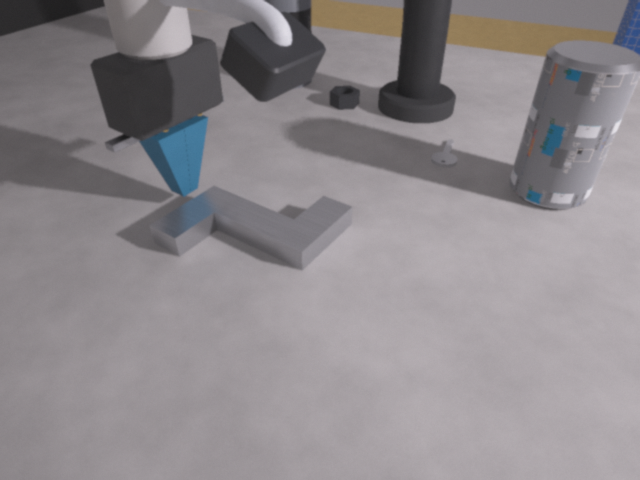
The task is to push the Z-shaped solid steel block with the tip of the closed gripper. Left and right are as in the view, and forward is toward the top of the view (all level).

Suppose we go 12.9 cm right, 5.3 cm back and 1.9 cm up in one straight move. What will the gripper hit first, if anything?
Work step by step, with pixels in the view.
Path of the gripper's tip: (184, 190) to (338, 208)
Height above the table: 1.2 cm to 3.1 cm
After 1.5 cm, a finger hits the Z-shaped solid steel block at (212, 186).
Answer: The Z-shaped solid steel block
